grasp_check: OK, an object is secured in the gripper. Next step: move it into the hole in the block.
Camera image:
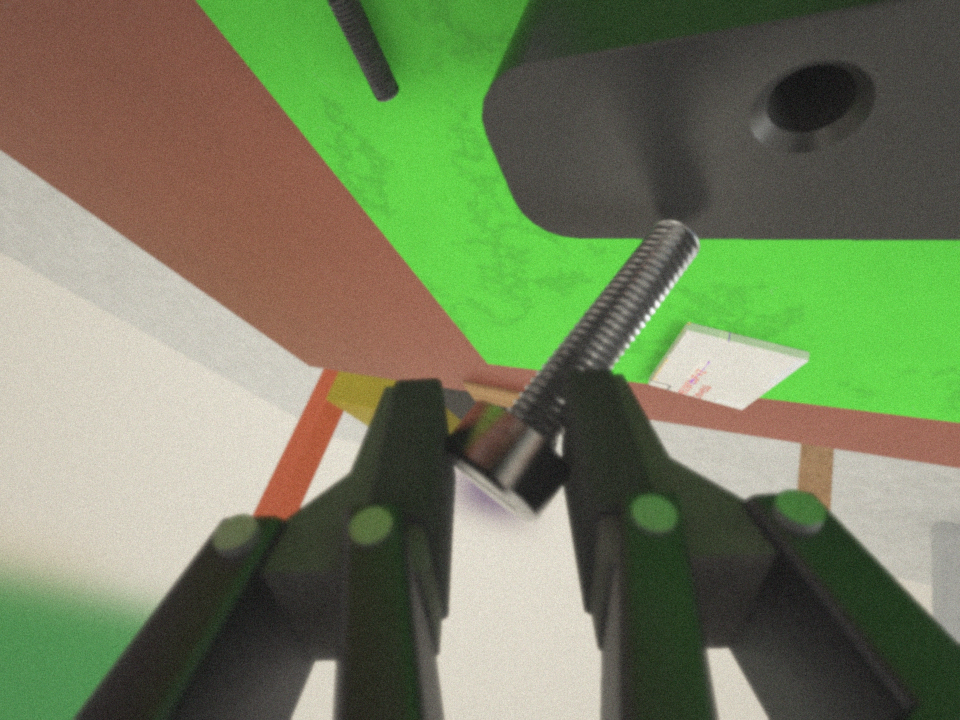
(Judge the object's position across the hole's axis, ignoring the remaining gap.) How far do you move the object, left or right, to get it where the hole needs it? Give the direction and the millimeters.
16.0 mm right

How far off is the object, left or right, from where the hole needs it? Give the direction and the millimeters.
16.0 mm left

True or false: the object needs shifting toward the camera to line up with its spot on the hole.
True

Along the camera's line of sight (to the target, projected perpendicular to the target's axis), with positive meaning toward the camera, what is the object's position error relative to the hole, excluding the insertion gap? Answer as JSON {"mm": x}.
{"mm": -23.7}

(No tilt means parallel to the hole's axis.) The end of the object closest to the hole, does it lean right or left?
It leans right.

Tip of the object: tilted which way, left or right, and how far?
20° to the right

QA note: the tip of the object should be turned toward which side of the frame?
Left
